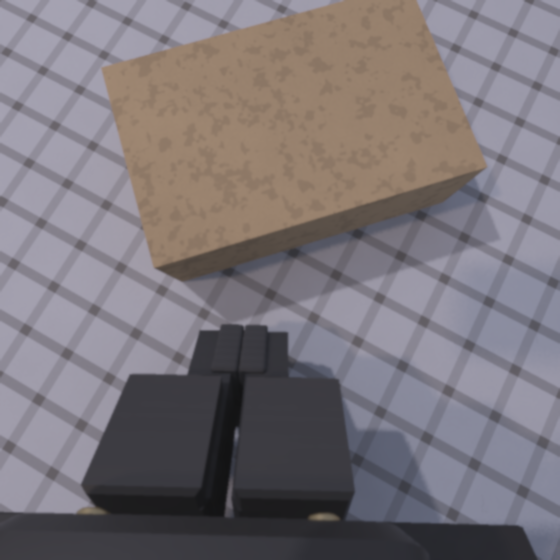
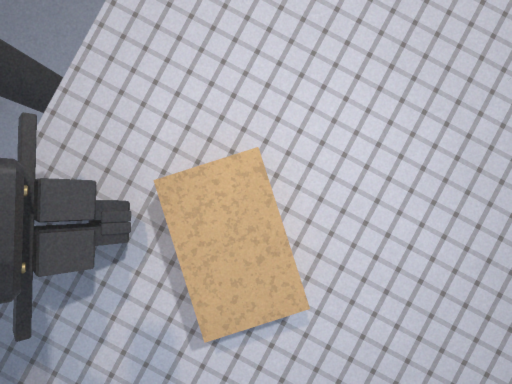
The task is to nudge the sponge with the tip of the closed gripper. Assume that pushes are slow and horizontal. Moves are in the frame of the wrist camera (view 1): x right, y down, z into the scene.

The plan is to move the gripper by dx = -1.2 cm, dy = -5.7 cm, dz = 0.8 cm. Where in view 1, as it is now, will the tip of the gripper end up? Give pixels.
(211, 173)

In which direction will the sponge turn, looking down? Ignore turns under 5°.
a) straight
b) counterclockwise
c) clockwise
c
